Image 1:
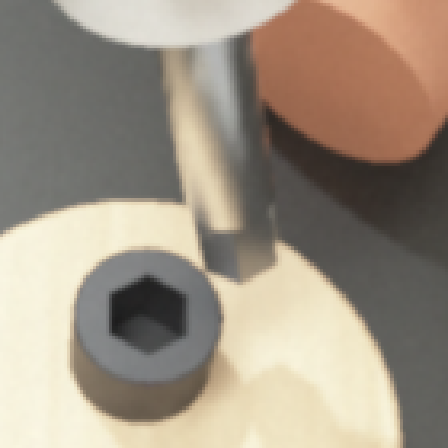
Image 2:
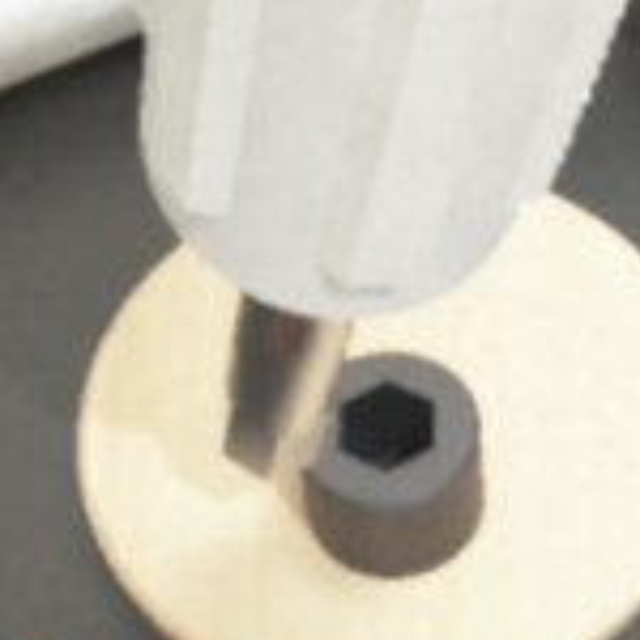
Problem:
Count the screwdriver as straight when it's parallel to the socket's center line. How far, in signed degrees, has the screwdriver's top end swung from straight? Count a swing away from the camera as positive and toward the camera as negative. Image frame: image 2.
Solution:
-11.9°
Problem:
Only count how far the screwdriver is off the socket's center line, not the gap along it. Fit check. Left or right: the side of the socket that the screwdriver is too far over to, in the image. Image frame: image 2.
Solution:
Left
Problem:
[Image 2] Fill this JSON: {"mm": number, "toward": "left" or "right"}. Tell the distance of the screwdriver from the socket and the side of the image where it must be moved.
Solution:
{"mm": 10, "toward": "right"}
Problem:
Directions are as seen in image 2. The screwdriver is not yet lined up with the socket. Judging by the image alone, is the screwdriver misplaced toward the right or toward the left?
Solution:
Toward the left
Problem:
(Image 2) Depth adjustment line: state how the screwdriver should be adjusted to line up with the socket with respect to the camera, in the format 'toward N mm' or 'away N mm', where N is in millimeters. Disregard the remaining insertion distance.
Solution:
away 3 mm
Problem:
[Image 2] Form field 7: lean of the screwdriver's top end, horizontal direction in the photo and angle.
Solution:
Right, 10.7°
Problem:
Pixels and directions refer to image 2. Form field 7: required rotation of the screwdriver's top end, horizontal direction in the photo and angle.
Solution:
Left, 10.7°
